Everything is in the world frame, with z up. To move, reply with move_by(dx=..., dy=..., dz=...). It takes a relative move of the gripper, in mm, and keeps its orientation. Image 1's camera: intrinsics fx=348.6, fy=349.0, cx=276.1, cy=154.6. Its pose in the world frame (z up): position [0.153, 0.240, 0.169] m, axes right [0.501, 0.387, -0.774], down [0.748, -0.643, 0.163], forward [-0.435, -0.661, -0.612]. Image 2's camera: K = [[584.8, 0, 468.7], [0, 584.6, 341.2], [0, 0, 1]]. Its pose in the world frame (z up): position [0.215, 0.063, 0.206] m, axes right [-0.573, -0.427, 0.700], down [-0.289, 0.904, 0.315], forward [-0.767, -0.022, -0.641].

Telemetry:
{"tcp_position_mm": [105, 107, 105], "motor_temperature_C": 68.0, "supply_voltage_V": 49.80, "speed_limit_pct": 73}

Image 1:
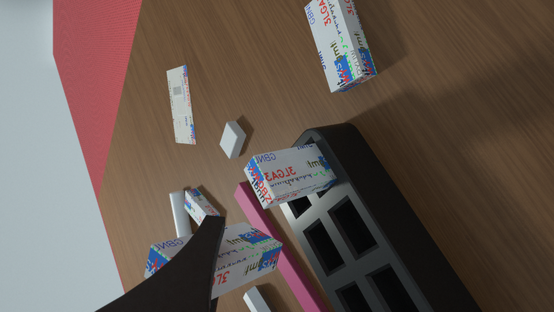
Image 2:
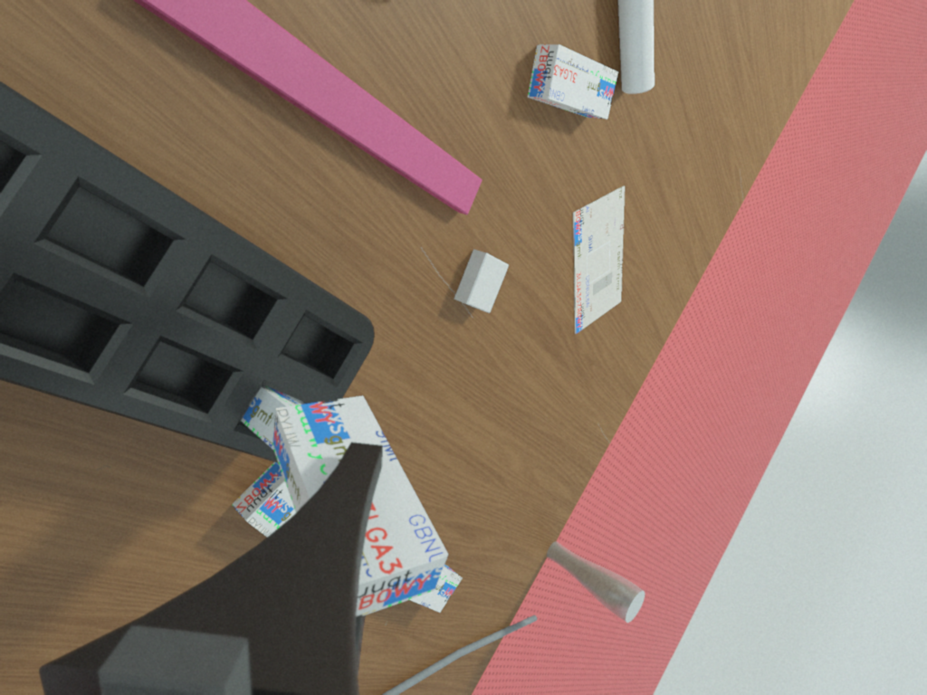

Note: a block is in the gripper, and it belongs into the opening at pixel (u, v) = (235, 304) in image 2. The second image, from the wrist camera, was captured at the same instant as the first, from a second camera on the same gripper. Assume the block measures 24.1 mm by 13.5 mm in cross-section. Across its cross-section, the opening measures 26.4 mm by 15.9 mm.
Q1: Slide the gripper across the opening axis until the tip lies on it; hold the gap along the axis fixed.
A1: move_by(dx=10, dy=-17, dz=0)
